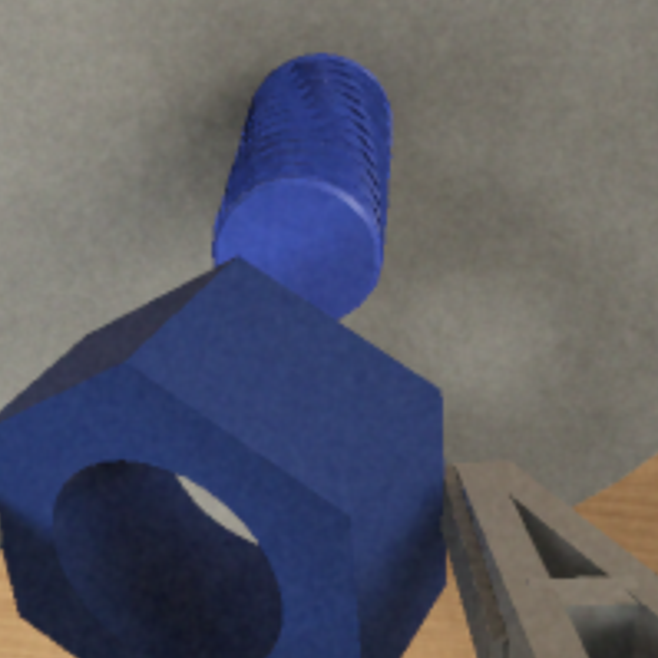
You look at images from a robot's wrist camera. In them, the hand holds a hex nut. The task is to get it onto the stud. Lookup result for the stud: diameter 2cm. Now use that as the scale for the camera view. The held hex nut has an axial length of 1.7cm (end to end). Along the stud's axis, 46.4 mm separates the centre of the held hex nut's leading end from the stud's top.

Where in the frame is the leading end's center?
(263, 454)
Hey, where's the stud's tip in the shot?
(295, 259)
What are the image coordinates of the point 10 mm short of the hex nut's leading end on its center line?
(206, 521)
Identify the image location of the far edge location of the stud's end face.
(283, 326)
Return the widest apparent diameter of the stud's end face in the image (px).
160
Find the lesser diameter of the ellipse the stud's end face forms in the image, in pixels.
141
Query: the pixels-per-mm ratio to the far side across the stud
7.9
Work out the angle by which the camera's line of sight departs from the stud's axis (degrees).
29
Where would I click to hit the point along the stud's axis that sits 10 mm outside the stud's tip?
(287, 303)
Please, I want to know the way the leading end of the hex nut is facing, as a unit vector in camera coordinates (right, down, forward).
[0.52, -0.56, 0.65]
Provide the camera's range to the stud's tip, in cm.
15.7 cm
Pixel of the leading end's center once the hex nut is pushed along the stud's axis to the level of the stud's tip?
(307, 205)
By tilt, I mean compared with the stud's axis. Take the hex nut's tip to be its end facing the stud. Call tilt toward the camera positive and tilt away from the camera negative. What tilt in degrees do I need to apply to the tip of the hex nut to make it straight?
-3°
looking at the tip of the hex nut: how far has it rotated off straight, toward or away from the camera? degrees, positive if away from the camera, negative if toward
-3°
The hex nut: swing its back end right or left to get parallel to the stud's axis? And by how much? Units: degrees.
21° right
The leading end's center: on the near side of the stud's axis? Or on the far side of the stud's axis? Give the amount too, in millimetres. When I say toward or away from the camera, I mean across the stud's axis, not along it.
6.8 mm to the near side
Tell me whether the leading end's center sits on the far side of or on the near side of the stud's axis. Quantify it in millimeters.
6.8 mm to the near side
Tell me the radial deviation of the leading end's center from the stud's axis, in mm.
6.8
